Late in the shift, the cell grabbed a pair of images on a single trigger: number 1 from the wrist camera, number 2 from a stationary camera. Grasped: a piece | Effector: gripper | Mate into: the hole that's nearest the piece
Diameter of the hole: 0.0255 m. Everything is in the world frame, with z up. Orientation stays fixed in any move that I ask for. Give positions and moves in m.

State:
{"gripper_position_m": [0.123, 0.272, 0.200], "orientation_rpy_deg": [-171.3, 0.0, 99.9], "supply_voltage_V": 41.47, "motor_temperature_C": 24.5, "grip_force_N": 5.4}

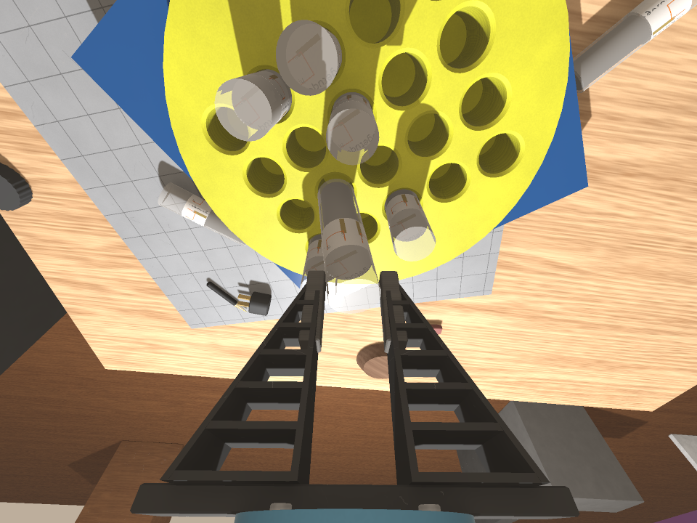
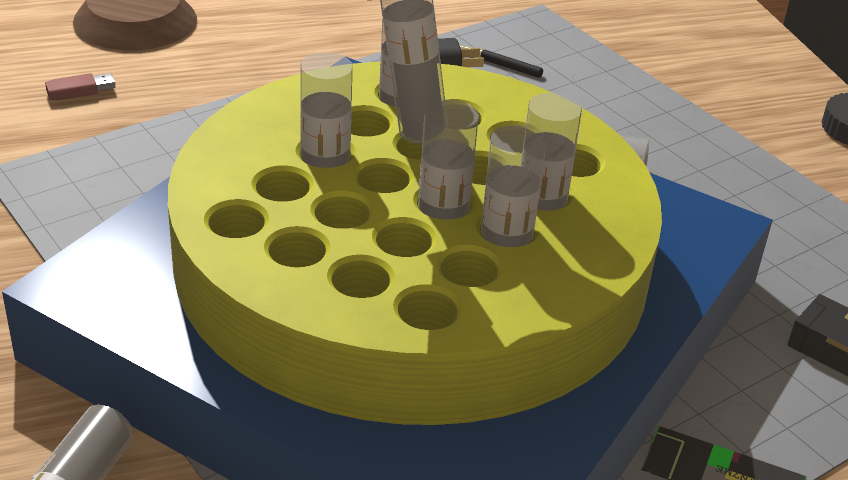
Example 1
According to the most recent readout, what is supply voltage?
41.47 V

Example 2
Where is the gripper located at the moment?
[0.123, 0.272, 0.200]

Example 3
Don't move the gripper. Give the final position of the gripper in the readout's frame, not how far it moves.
[0.123, 0.272, 0.200]
